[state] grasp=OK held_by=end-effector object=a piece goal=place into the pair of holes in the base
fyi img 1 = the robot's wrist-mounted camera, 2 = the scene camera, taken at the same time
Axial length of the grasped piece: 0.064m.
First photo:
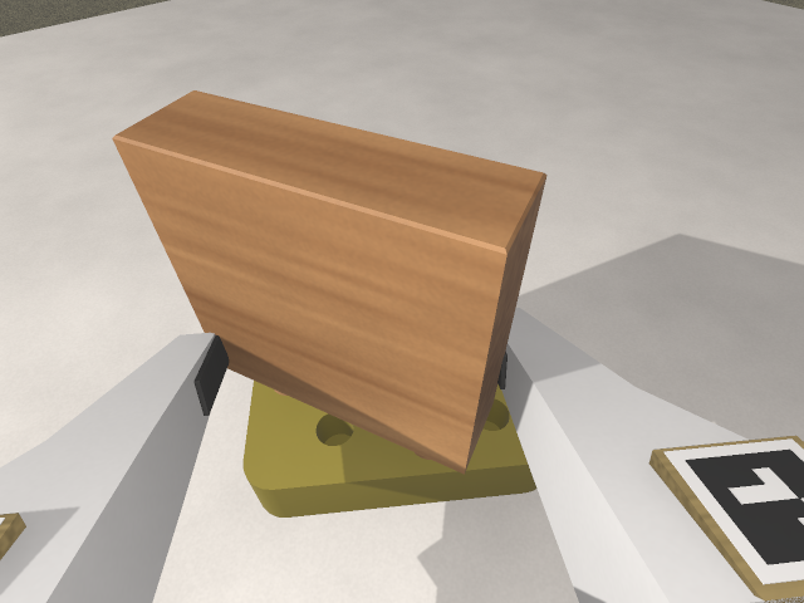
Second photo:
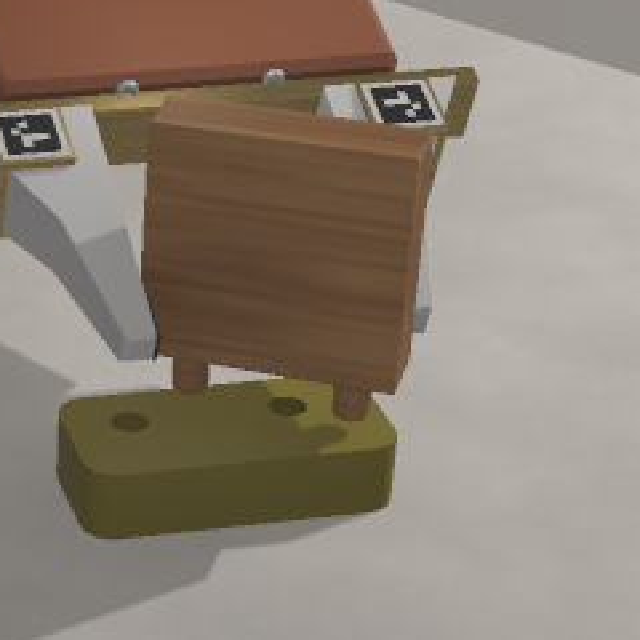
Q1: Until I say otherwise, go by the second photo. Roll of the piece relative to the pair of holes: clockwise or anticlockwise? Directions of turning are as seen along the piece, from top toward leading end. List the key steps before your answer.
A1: Across its leading end, its midline runs from [172, 383] to [368, 417]
Matched to the pair of holes, that would run from [172, 409] to [364, 390]
So it's rolled about 31° clockwise
=> clockwise
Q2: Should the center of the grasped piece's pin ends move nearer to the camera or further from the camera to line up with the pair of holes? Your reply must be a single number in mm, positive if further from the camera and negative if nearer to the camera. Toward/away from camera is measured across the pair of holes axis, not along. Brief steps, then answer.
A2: The second photo: leading end at [269, 400], pair of holes at [209, 414]
The first photo: leading end at [356, 411], pair of holes at [413, 421]
Let g be the gap along the axis, d the offset away from the second photo's camera, and s the offset to the right in the second photo
s ≈ 12.6 mm
In the second photo it looks 3.7 mm out along the axis: 0.87 g + 0.49 d - 0.01 s = 3.7
In the first photo it looks 1.9 mm out along the axis: 0.49 g - 0.85 d + 0.18 s = 1.9
Solving: g = 3.1 mm, d = 2.2 mm
=> -2.2
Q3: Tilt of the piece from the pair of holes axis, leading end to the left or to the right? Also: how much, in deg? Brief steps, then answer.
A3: Leading end at [269, 400]
50 mm back along its center line: [286, 187]
If it were straight, that would be at [286, 187]
The difference has a component of 0.0 px to the right
At about 4.91 px/mm, that's 0.0 / 4.91 = 0.0 mm
Its top leans asin(0.0 / 50) = 0° that way
=> 0 degrees
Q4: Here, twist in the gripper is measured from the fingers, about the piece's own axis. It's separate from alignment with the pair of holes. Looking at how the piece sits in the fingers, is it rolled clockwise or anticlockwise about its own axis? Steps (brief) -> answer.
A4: Across its leading end, its midline runs from [172, 383] to [368, 417]
Square in the fingers, that would run from [172, 409] to [364, 390]
So it's rolled about 31° clockwise
=> clockwise
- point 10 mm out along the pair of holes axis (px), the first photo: [414, 397]
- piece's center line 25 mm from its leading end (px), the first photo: [345, 340]
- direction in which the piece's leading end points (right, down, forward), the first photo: [0.01, 0.69, 0.73]
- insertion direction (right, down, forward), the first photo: [0.01, 0.69, 0.73]
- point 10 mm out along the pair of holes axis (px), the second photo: [211, 373]
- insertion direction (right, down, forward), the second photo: [0.00, 0.85, 0.52]
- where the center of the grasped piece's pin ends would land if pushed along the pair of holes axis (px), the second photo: [268, 413]
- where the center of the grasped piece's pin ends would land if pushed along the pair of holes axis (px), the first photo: [357, 418]
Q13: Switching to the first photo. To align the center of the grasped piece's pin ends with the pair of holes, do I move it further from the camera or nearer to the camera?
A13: nearer
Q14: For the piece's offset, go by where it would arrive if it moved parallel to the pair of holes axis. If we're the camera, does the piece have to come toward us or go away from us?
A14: toward us
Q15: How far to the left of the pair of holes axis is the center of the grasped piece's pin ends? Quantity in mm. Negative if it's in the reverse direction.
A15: 12.7
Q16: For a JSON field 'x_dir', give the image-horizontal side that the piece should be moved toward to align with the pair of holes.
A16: right
